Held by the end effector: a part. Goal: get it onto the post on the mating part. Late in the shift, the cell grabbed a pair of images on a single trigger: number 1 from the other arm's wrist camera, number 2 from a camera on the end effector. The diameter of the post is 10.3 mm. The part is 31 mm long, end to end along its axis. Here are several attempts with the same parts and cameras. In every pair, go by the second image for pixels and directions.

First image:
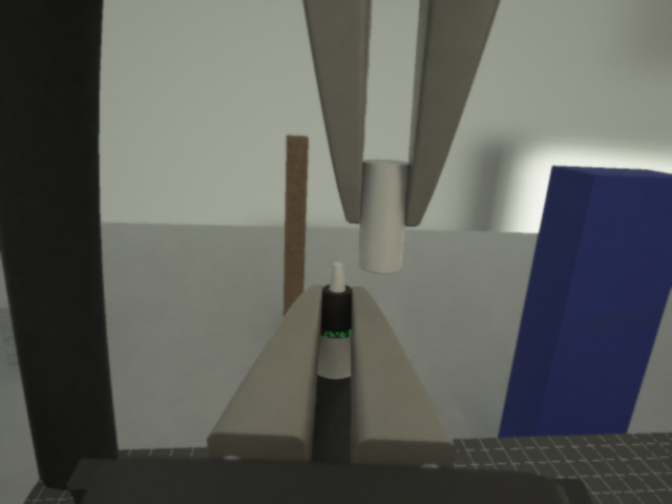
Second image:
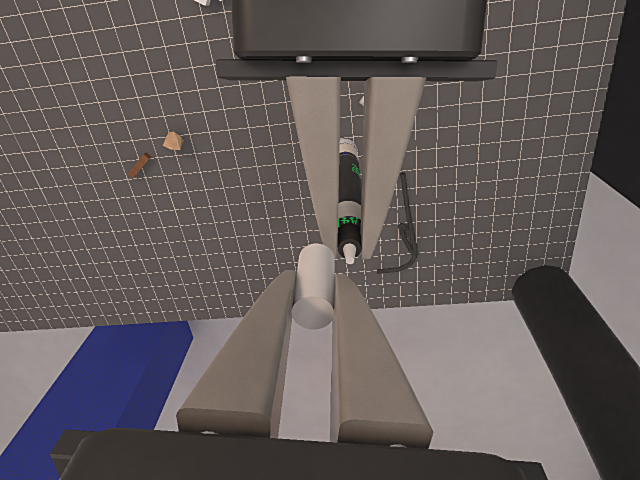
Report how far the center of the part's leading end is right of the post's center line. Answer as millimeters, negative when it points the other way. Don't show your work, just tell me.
-13
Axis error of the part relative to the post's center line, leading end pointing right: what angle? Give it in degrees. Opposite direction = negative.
0
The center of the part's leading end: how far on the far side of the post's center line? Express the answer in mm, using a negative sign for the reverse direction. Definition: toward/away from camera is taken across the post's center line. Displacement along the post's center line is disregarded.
-1
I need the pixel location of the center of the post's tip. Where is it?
(350, 260)
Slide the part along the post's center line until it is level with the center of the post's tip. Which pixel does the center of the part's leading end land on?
(316, 257)
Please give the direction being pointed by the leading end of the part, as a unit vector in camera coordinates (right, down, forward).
[0.03, -0.51, 0.86]

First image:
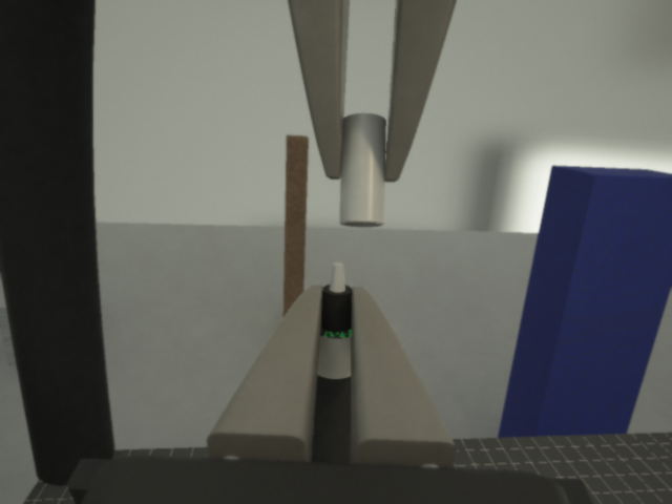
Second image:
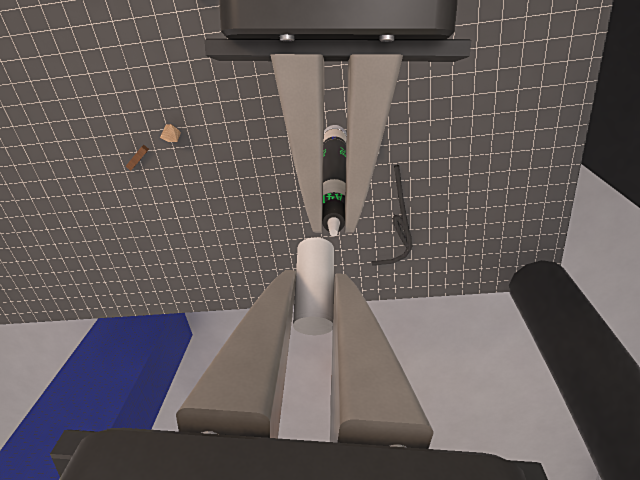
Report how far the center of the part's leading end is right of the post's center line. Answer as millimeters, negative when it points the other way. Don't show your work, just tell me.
-7
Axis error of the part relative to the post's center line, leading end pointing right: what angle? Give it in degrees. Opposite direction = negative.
-1
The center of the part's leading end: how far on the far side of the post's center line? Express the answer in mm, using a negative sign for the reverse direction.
-1
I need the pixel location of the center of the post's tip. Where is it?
(333, 232)
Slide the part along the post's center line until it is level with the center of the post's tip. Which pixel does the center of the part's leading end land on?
(317, 230)
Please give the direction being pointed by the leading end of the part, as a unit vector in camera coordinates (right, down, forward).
[0.02, -0.79, 0.61]
